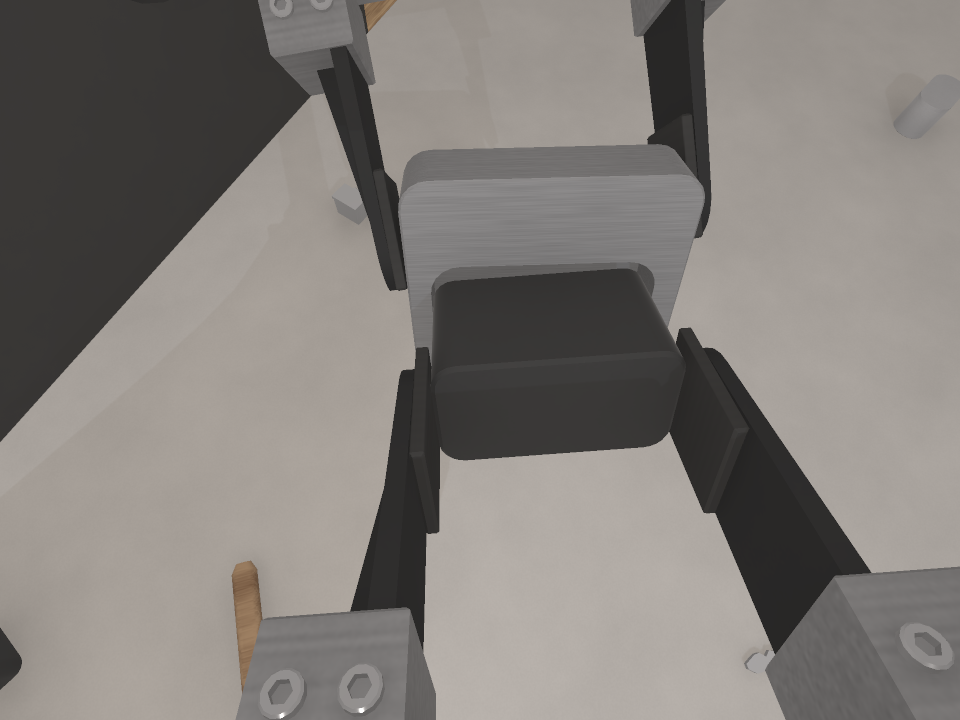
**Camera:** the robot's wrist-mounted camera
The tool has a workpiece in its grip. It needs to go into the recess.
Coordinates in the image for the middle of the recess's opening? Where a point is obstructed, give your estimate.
(540, 318)
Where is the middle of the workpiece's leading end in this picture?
(537, 320)
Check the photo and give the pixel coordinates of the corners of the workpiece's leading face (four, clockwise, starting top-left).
(434, 283), (640, 268), (627, 353), (445, 367)
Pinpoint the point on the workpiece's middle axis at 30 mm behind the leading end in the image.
(556, 411)
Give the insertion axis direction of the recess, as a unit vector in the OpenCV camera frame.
[-0.04, -0.68, 0.73]
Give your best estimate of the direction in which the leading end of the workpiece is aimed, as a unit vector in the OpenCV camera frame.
[-0.05, -0.65, 0.76]
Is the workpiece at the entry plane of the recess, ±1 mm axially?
yes
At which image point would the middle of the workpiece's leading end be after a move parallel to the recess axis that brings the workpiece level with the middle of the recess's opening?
(536, 318)
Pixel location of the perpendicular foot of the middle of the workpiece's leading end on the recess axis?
(541, 320)
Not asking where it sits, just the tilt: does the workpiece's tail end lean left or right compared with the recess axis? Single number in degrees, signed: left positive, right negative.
-1
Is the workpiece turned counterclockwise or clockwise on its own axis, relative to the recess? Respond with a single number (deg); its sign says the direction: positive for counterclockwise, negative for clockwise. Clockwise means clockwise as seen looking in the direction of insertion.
2
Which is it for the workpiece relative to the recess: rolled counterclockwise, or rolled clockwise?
counterclockwise
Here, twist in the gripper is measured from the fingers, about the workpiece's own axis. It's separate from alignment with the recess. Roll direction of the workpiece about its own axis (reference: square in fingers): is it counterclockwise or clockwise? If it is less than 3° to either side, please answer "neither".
neither
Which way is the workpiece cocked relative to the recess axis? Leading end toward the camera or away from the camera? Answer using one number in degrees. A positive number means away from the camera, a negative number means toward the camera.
2
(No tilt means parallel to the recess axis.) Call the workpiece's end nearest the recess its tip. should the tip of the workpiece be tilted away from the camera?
no
